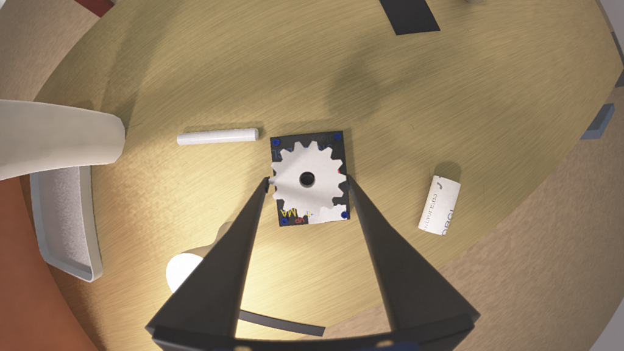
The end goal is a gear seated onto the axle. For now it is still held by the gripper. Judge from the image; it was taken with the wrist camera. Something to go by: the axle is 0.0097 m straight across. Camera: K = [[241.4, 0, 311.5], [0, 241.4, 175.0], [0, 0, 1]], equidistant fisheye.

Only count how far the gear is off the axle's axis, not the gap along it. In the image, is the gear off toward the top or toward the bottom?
Top

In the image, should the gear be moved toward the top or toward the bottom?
Bottom

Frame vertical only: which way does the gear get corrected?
Toward the bottom
